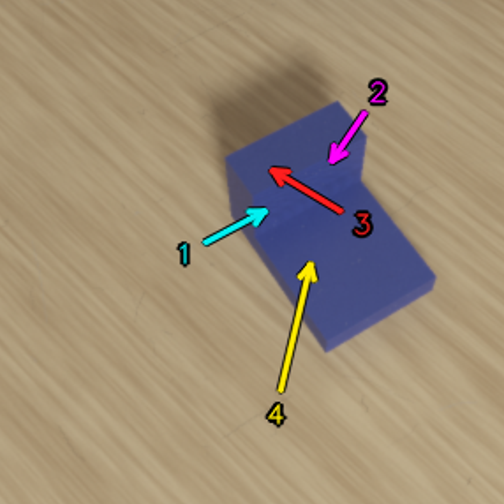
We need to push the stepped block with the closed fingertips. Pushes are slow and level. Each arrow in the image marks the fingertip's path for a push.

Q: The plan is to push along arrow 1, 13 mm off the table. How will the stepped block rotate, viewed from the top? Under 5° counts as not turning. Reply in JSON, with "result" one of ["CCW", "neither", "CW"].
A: {"result": "CW"}

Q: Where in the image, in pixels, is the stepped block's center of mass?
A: (316, 214)

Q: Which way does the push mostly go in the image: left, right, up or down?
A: right
